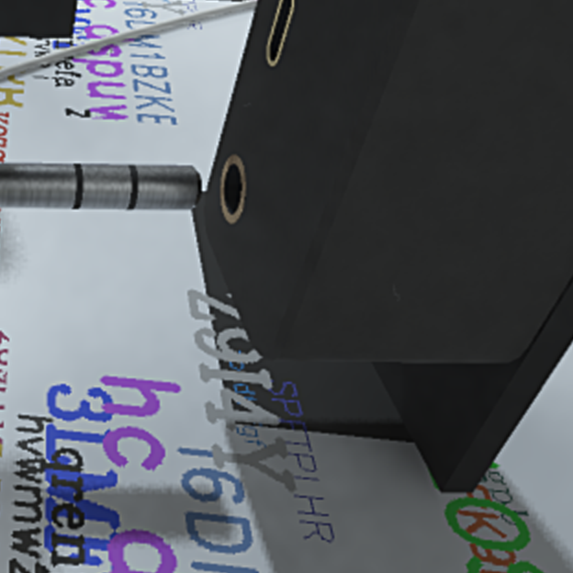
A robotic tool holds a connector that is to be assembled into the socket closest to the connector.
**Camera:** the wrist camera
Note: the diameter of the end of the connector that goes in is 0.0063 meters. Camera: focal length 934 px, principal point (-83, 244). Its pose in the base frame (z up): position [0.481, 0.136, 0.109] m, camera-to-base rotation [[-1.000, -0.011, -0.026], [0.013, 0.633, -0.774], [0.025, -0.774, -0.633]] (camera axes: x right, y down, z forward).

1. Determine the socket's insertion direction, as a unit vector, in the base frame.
[-1.00, 0.00, 0.00]
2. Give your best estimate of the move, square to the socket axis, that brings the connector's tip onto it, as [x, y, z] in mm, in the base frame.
[0.0, 0.5, 0.3]
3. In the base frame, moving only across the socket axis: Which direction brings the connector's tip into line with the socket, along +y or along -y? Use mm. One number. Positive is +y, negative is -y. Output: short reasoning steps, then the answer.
Move toward the bottom of the picture ≈ 0.1 mm, along [0.00, 0.58, -0.81]
Move to the far side ≈ -0.6 mm, along [0.00, -0.81, -0.58]
y: 0.1 × 0.58 + -0.6 × -0.81 = 0.5 mm
Answer: +0.5
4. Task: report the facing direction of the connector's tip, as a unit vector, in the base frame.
[-1.00, 0.00, 0.00]
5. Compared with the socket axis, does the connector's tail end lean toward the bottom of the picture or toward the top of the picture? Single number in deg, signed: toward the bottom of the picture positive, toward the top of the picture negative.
0
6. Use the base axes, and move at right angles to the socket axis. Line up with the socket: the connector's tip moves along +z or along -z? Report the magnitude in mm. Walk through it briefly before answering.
Move toward the bottom of the picture ≈ 0.1 mm, along [0.00, 0.58, -0.81]
Move to the far side ≈ -0.6 mm, along [0.00, -0.81, -0.58]
z: 0.1 × -0.81 + -0.6 × -0.58 = 0.3 mm
Answer: 0.3 mm +z
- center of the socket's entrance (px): (232, 189)
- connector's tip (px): (196, 187)
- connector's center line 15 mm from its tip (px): (89, 186)
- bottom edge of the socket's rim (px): (232, 214)
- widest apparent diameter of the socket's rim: 51 px
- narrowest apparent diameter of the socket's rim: 18 px
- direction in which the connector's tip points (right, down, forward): [1.00, 0.01, 0.03]
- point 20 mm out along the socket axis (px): (89, 187)
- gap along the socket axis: 4.8 mm
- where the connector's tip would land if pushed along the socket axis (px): (231, 188)
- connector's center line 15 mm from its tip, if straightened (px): (89, 186)
